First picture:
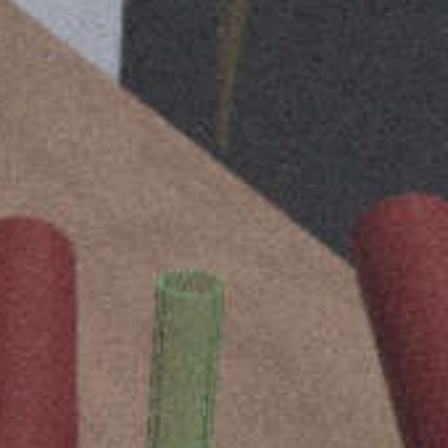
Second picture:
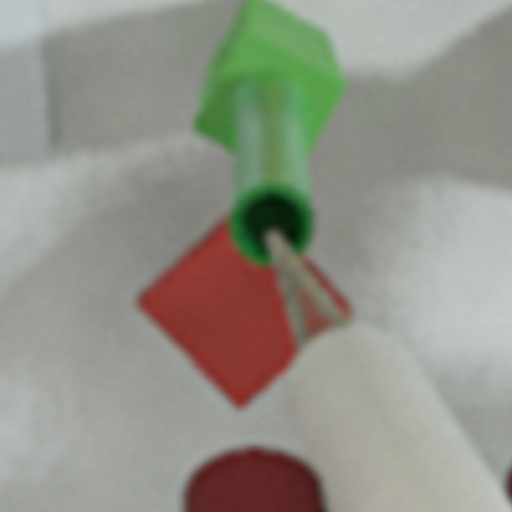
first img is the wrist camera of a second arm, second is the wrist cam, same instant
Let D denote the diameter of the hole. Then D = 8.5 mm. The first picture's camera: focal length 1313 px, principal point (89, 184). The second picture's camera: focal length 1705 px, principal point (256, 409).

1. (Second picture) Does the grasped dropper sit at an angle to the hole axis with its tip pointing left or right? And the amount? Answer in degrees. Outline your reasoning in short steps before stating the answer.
Tip at (273, 237)
50 mm back along its center line: (345, 375)
If it were straight, that would be at (276, 360)
The difference has a component of 68.7 px right
At about 11.4 px/mm, that's 68.7 / 11.4 = 6.0 mm
Its back end leans asin(6.0 / 50) = 7° that way, so its tip points left
Final answer: 7 degrees left
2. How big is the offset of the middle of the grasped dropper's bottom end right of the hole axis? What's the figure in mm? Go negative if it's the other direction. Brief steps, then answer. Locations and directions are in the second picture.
Tip at (273, 237), hole at (271, 225)
Gap along the axis ≈ 23.1 mm
Pushed straight in, it lands at (272, 199)
Its miss has a component of 0.3 px right
Scale that way ≈ 7.78 px/mm
Offset = 0.3 / 7.78 = 0.0 mm
Final answer: 0.0
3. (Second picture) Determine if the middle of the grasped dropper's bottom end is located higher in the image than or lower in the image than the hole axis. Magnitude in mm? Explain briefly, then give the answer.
Tip at (273, 237), hole at (271, 225)
Gap along the axis ≈ 23.1 mm
Pushed straight in, it lands at (272, 199)
Its miss has a component of 25.7 px up in the image
Scale that way ≈ 7.67 px/mm
Offset = 25.7 / 7.67 = 3.4 mm
Final answer: 3.4 mm higher
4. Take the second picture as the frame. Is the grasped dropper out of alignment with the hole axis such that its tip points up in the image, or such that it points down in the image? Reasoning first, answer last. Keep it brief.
Tip at (273, 237)
50 mm back along its center line: (345, 375)
If it were straight, that would be at (276, 360)
The difference has a component of 16.3 px down in the image
At about 10.92 px/mm, that's 16.3 / 10.92 = 1.5 mm
Its back end leans asin(1.5 / 50) = 2° that way, so its tip points up in the image
Final answer: Up
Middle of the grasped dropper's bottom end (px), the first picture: (220, 147)
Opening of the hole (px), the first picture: (190, 282)
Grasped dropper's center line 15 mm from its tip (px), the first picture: (228, 59)
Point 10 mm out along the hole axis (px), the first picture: (194, 226)
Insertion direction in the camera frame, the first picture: [-0.03, 0.93, 0.37]
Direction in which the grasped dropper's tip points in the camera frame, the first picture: [-0.03, 0.87, 0.49]
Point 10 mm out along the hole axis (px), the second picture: (272, 241)
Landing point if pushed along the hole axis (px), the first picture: (210, 281)
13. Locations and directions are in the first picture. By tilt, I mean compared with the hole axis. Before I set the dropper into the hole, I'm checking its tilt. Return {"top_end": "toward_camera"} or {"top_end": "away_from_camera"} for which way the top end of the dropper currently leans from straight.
{"top_end": "toward_camera"}
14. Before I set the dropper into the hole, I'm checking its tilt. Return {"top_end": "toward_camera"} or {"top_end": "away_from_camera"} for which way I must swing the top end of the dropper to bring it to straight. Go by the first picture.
{"top_end": "away_from_camera"}
